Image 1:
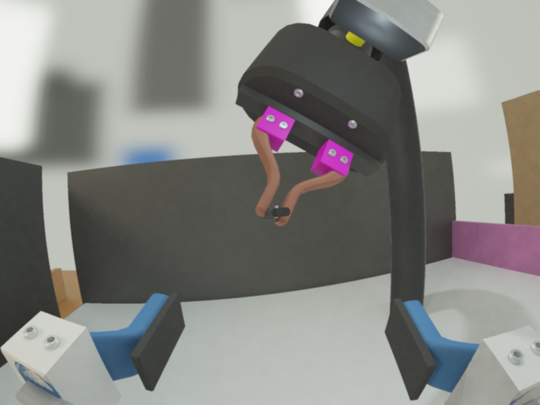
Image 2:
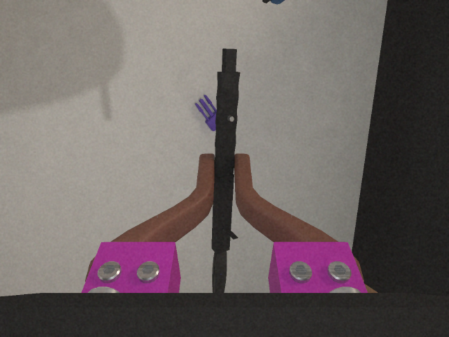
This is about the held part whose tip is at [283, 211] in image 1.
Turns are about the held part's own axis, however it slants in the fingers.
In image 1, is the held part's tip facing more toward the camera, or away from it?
toward

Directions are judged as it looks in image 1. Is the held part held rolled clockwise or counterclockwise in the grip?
counterclockwise
